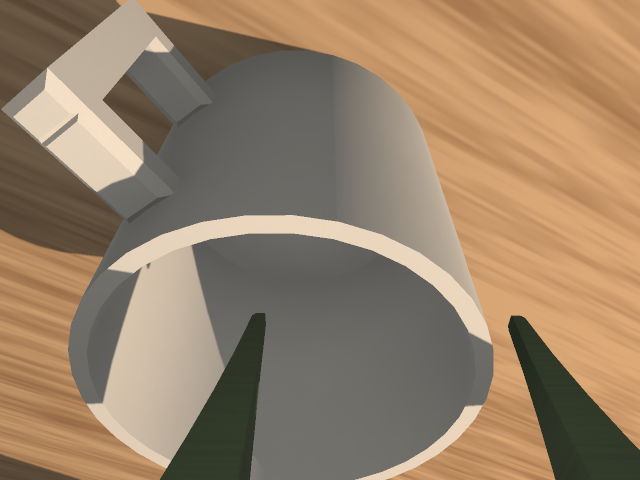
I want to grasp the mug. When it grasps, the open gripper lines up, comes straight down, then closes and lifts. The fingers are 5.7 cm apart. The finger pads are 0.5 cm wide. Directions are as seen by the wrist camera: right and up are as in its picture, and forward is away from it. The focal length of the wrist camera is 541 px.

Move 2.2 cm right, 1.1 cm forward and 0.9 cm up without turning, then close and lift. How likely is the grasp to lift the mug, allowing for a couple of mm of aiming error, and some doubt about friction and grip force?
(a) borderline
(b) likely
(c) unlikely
b

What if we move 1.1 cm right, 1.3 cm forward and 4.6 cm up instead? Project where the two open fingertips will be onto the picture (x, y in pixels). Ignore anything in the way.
(314, 132) and (535, 134)

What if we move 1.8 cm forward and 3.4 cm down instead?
(272, 435) and (486, 437)

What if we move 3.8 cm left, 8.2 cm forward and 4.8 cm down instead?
(188, 412) and (336, 413)
